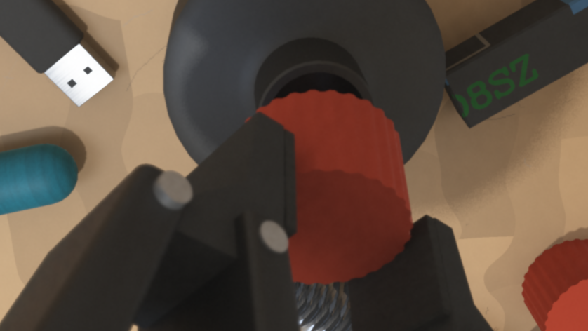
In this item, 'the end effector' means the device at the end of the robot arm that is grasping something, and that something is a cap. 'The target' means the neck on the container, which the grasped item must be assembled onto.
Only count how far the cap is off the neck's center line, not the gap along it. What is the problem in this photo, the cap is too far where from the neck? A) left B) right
A
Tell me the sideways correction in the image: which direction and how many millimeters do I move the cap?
Right, 1.8 mm
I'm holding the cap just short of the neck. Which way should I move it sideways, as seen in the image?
Right.
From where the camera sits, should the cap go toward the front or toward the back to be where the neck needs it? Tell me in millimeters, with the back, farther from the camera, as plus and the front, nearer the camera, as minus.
-1.3 mm
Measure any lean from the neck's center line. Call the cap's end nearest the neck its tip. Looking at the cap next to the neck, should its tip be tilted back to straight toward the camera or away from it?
Its tip should be tilted back away from the camera.
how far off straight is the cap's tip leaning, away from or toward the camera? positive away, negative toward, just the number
-18°
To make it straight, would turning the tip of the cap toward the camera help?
No
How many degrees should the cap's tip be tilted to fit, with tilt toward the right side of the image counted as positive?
-9°
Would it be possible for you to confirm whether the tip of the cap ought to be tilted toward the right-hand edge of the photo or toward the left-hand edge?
It ought to be tilted toward the left-hand edge.
